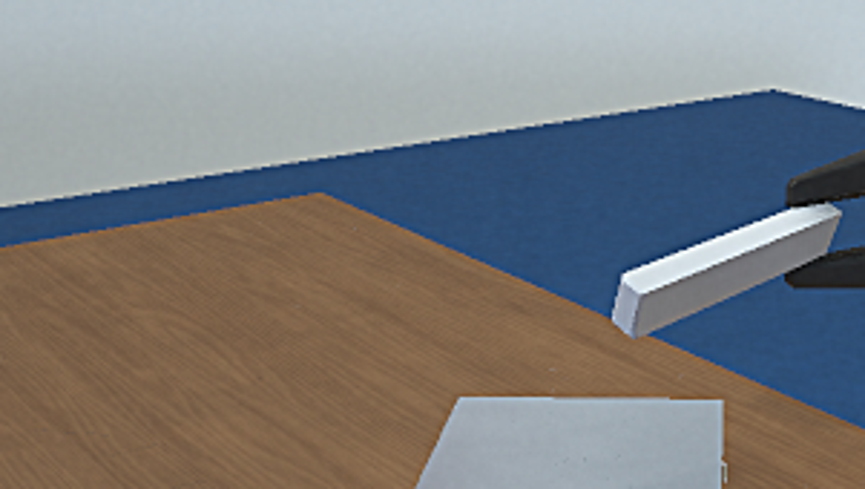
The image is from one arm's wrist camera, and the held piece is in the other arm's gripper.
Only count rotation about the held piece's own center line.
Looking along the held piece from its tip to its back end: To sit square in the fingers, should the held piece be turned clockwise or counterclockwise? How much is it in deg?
counterclockwise, 22°
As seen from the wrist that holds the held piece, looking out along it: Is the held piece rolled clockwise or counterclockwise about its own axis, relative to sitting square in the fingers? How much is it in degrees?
counterclockwise, 22°
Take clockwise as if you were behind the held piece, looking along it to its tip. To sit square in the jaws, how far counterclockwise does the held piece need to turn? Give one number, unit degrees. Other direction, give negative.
-22
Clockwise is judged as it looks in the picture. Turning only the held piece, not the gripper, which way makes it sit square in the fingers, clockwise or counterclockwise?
counterclockwise
